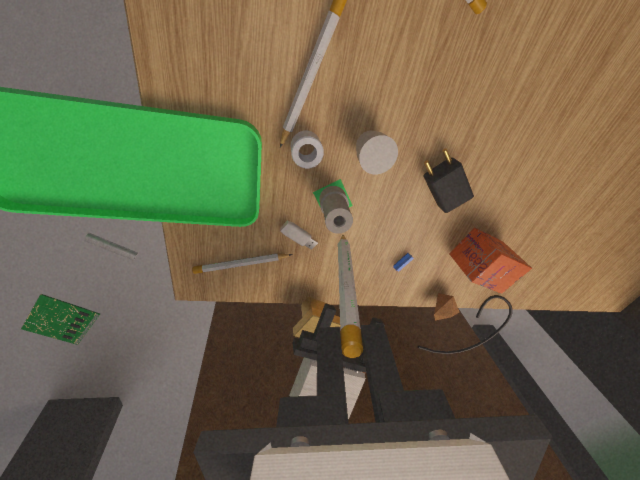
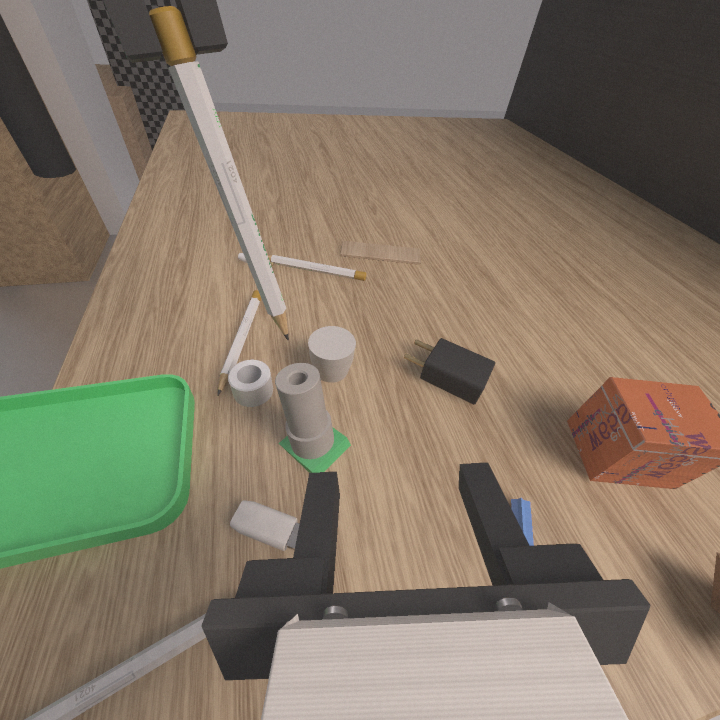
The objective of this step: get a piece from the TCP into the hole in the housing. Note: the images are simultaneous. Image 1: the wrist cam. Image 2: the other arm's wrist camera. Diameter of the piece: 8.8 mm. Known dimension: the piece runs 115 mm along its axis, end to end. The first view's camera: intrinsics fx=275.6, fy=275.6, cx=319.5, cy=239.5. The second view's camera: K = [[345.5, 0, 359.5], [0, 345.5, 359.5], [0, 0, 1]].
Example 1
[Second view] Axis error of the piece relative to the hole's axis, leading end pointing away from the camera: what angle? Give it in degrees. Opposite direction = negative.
-2
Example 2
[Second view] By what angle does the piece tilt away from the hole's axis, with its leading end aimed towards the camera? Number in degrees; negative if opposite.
2
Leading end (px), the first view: (343, 234)
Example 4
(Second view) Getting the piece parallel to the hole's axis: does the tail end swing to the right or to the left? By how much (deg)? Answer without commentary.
Right, 6°
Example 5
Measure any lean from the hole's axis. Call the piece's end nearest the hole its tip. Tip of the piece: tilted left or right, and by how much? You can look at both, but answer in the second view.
Right by 6°
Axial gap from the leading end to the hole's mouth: 26 mm
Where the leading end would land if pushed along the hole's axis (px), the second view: (297, 377)
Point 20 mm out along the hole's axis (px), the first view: (342, 231)
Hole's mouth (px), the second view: (297, 377)
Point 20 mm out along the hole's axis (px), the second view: (290, 348)
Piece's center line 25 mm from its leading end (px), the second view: (271, 295)
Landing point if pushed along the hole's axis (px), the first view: (339, 221)
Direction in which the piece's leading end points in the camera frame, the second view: [0.16, 0.74, 0.65]
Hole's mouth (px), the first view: (339, 221)
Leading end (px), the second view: (288, 339)
